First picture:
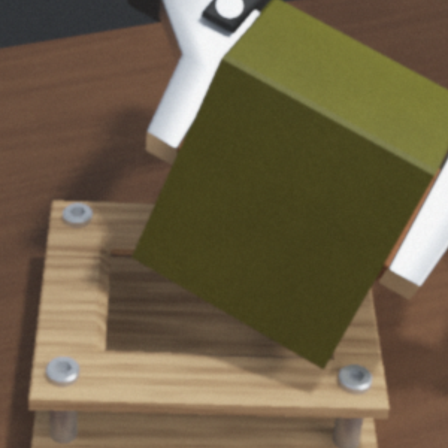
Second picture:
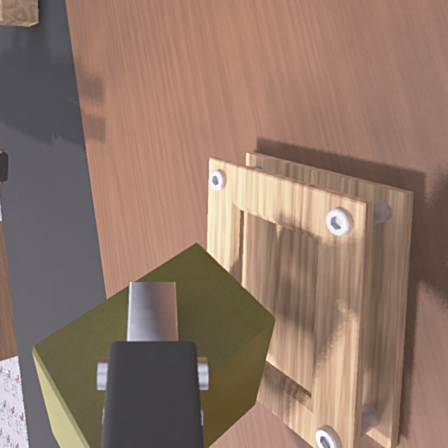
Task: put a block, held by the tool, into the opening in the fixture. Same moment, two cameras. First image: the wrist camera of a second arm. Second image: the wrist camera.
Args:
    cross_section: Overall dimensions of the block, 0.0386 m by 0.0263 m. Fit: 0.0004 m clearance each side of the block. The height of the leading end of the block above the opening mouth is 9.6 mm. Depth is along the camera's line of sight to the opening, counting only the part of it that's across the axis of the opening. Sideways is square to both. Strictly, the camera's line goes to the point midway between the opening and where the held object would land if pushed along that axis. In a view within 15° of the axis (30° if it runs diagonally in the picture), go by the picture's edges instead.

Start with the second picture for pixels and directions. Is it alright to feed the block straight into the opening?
No. Tilt the block's tail end 15° up in the image and 10° toward the camera, pivoting on its leading end. Roll it 24° counterclockwise, as seen from its tail end. Shift the block 2.3 mm up in the image and 7.5 mm toward the camera. Then slide it straight in.

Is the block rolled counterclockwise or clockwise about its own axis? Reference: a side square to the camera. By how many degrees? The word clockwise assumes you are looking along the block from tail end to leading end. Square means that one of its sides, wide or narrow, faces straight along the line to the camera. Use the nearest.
21° counterclockwise
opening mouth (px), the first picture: (212, 294)
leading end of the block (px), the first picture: (250, 275)
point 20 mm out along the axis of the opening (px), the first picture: (217, 214)
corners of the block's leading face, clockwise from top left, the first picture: (187, 192), (359, 290), (319, 368), (134, 259)
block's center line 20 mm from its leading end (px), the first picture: (291, 194)
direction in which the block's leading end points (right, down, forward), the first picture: [-0.34, 0.80, 0.50]
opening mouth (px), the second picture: (269, 298)
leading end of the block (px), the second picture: (228, 323)
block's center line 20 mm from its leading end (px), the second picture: (167, 370)
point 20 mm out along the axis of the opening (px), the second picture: (208, 319)
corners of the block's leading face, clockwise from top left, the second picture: (200, 244), (275, 317), (255, 399), (193, 327)
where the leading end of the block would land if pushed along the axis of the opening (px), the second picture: (255, 313)
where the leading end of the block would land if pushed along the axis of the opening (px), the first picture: (247, 313)

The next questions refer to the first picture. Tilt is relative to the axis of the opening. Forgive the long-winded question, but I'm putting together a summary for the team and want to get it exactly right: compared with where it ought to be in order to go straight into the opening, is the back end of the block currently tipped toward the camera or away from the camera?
Away

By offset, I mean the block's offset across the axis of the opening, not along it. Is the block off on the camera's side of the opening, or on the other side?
the camera's side

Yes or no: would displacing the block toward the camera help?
No
